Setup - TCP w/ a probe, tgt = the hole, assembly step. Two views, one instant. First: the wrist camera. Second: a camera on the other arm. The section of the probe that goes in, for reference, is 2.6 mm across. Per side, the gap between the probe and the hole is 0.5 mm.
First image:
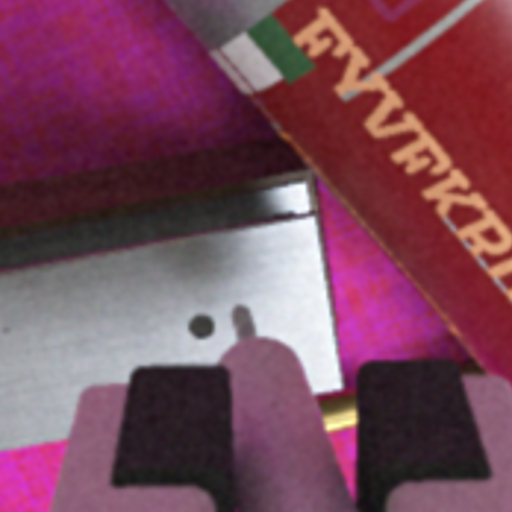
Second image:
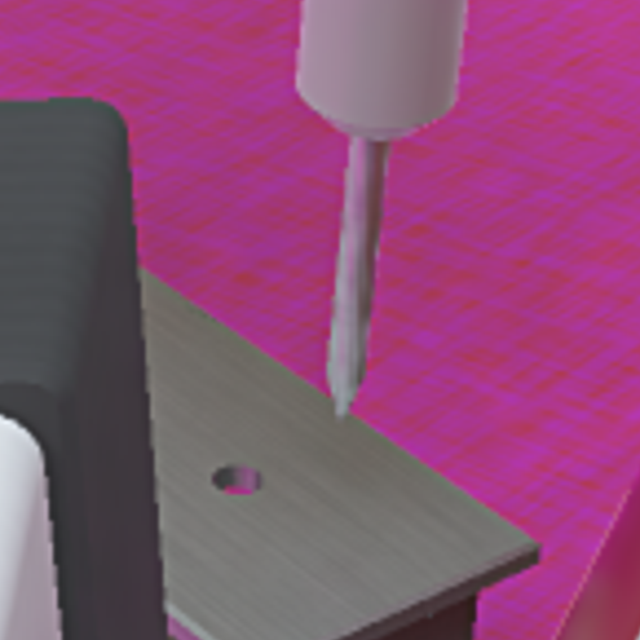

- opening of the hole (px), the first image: (201, 326)
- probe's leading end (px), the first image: (238, 304)
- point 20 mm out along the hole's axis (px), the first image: (205, 383)
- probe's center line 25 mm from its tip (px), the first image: (258, 378)
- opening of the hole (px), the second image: (237, 479)
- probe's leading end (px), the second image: (341, 420)
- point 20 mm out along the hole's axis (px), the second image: (253, 223)
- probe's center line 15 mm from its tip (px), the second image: (361, 229)
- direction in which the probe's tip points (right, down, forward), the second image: [-0.10, 0.84, 0.54]
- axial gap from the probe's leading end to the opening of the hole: 6 mm
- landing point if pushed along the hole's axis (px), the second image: (335, 496)
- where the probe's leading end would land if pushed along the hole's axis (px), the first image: (236, 289)
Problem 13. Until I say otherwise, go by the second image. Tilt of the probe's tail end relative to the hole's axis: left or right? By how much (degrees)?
1.3° right
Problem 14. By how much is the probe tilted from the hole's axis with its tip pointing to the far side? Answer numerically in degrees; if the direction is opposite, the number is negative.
+2.0
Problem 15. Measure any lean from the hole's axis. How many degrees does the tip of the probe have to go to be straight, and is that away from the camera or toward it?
2.0°, toward the camera
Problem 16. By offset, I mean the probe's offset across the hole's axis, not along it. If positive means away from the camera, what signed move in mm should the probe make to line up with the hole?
+1 mm
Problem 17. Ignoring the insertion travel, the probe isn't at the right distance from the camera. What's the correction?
Move it farther from the camera.
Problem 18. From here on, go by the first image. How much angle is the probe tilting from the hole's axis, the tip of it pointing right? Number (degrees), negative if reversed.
-2.4
